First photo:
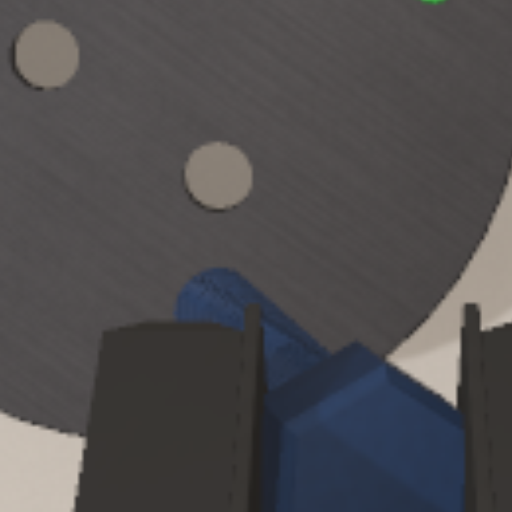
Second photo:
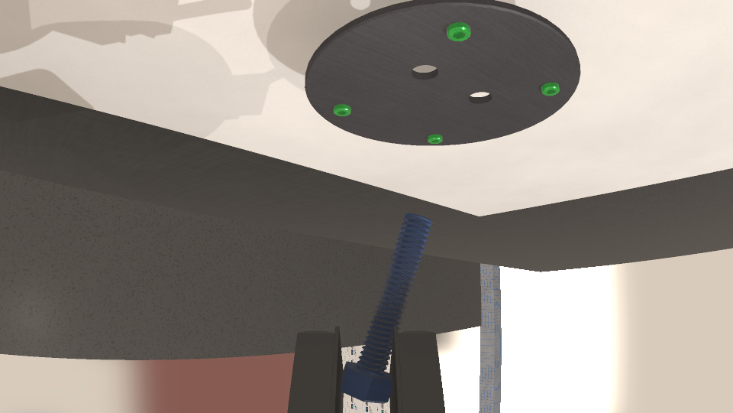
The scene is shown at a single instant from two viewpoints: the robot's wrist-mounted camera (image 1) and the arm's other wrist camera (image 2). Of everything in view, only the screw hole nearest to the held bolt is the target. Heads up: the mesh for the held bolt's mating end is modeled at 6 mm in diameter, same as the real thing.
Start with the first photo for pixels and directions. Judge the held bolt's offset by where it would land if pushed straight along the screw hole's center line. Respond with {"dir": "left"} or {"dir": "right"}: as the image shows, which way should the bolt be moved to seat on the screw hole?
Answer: {"dir": "left"}

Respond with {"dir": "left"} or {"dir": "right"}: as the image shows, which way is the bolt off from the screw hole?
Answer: {"dir": "right"}

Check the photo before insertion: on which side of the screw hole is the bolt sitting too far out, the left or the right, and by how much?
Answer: The right, 3.2 mm

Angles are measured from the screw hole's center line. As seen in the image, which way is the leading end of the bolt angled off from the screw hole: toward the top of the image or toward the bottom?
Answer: bottom

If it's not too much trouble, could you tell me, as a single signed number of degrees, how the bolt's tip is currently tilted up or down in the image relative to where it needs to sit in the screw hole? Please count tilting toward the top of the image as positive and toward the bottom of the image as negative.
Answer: -2°

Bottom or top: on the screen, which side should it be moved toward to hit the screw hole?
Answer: top

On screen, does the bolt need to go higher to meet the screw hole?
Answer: Yes

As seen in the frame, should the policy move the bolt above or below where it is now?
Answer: Above

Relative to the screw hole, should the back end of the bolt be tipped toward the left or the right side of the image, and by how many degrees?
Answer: Toward the left side, 18 degrees

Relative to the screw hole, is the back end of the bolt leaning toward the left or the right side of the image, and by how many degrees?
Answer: Toward the right side, 18 degrees
